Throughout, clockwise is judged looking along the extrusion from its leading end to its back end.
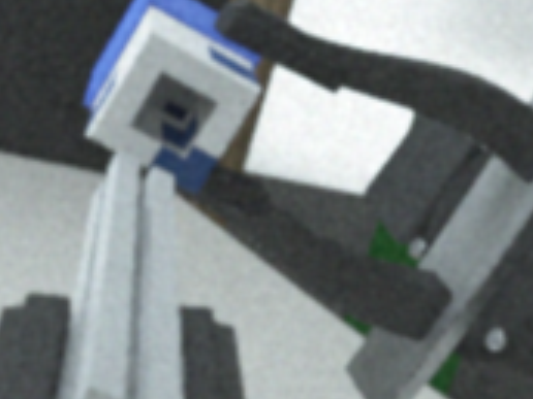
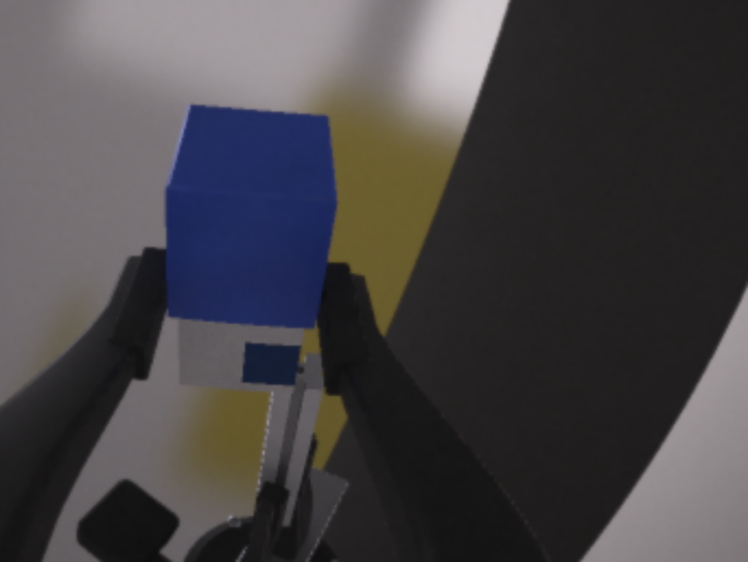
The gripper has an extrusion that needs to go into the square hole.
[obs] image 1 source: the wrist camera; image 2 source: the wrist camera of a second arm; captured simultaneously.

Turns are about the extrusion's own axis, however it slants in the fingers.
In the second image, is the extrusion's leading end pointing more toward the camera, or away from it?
Toward
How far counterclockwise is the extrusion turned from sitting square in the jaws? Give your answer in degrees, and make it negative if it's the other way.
+22
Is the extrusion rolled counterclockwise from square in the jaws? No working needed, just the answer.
Yes
